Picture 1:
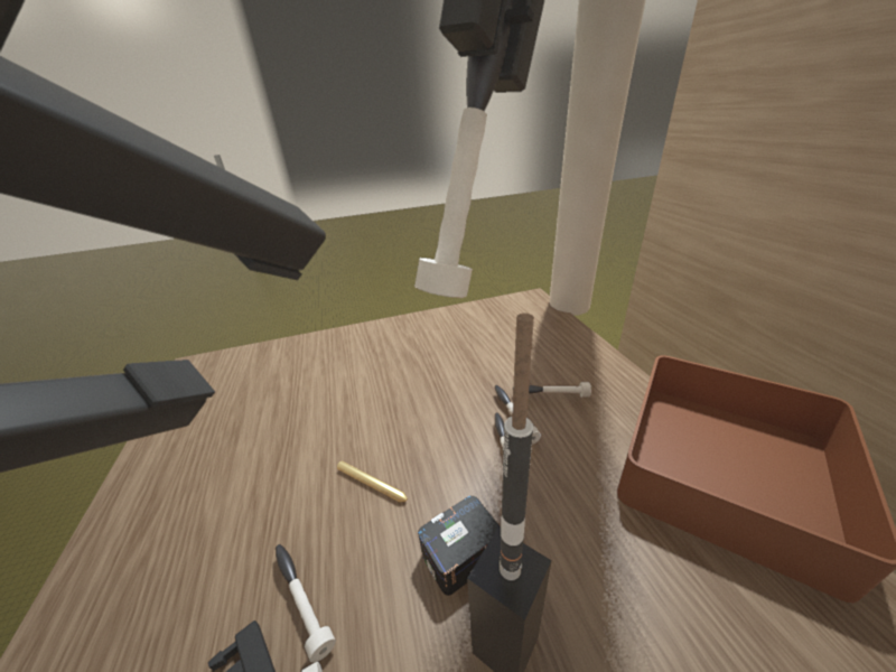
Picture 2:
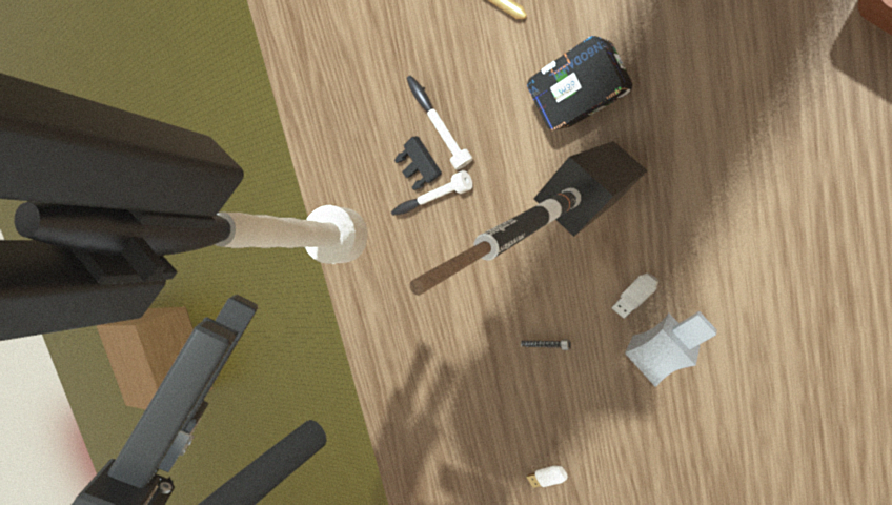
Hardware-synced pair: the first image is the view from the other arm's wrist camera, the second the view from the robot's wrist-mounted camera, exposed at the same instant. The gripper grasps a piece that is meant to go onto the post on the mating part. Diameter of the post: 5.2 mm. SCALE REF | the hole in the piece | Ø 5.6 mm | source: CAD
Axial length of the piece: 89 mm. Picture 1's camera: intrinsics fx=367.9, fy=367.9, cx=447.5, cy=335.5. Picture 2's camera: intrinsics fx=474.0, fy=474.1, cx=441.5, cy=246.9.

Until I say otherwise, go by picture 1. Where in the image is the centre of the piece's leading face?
[440, 291]
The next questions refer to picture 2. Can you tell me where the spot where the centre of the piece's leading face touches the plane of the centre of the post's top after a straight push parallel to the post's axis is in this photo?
[351, 232]
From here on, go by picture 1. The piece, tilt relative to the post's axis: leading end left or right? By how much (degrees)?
left, 13.2 degrees
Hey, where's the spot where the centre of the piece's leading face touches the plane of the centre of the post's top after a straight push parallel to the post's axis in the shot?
[441, 302]
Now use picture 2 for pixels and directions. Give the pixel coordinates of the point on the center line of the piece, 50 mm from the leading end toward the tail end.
[231, 229]
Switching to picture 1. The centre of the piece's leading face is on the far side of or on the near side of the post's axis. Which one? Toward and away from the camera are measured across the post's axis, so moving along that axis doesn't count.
far side
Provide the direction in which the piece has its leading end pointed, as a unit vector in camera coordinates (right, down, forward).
[-0.19, 0.95, 0.24]
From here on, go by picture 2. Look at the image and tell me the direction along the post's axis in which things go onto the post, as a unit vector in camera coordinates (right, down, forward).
[0.53, -0.26, 0.81]
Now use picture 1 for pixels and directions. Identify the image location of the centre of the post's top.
[525, 317]
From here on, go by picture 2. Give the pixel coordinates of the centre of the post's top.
[416, 287]
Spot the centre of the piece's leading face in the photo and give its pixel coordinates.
[343, 235]
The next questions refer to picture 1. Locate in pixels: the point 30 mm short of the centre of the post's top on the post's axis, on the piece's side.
[531, 215]
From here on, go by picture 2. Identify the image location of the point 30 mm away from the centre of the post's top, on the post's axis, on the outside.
[348, 327]
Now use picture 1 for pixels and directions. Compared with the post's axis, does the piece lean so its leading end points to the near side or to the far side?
near side
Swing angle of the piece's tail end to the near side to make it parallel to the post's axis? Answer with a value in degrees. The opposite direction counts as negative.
19.3
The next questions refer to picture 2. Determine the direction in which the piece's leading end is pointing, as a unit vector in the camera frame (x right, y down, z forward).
[0.27, 0.00, 0.96]
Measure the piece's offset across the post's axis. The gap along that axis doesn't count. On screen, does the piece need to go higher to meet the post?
No
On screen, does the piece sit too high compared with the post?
Yes
